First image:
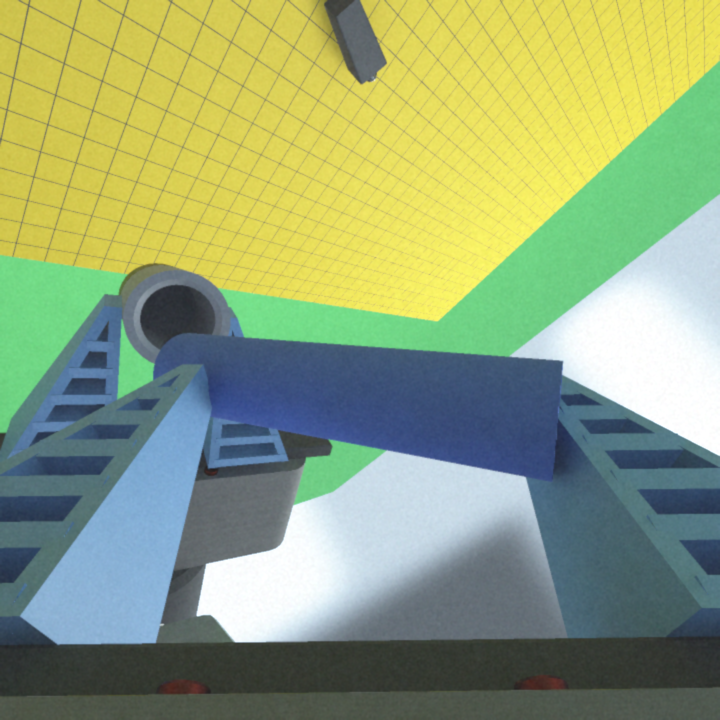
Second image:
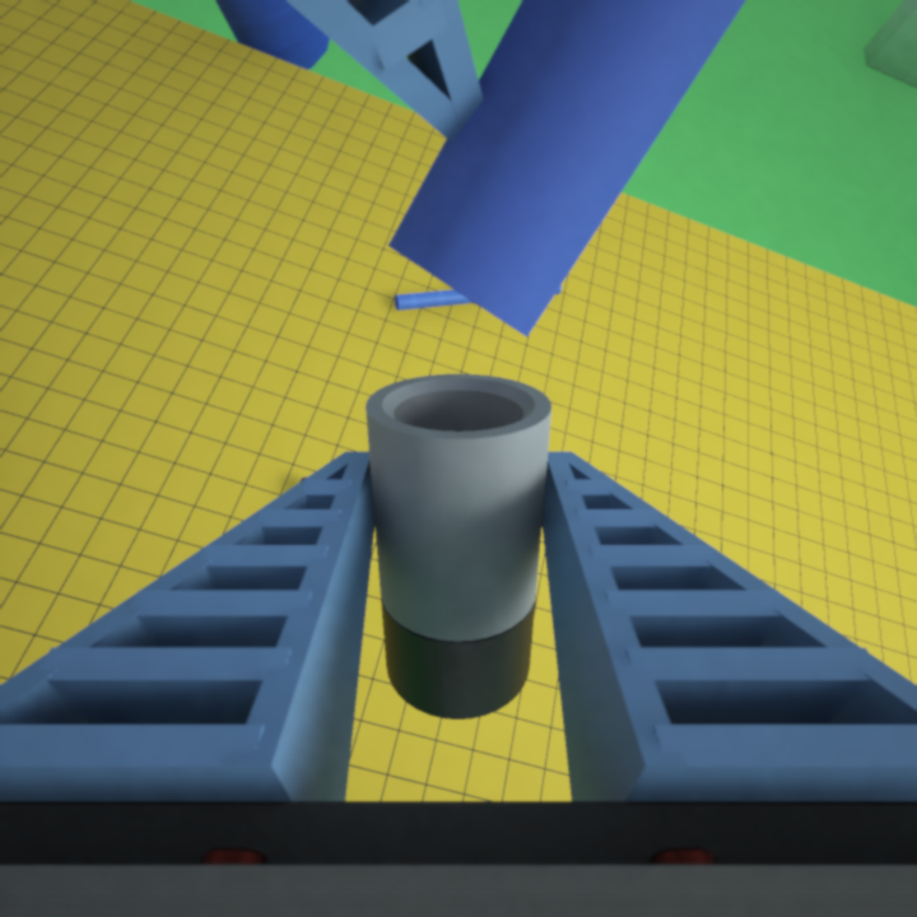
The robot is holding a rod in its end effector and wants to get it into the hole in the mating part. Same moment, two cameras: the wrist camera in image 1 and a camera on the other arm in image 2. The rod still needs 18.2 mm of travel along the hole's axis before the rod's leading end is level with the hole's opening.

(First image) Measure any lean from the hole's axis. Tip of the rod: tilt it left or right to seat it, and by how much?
Right by 33°
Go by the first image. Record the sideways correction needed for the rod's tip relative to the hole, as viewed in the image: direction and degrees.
Right, 33°
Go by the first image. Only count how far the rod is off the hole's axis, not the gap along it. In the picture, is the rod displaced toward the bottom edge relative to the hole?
Yes
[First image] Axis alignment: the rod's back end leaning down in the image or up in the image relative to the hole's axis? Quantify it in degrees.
up, 2°
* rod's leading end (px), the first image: (187, 372)
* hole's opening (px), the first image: (180, 320)
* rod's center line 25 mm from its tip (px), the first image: (263, 382)
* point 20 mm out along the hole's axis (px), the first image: (192, 332)
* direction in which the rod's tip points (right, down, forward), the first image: [-0.89, -0.08, 0.44]
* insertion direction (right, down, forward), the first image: [-0.51, -0.23, 0.83]
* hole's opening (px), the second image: (458, 401)
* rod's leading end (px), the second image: (459, 292)
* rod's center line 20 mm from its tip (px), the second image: (551, 137)
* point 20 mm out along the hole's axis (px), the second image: (459, 266)
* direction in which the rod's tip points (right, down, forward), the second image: [-0.53, 0.81, 0.25]
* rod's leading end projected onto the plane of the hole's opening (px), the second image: (458, 427)
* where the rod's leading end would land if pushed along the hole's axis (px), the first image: (177, 356)
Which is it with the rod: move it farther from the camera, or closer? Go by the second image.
Move it farther from the camera, 10.6 mm.
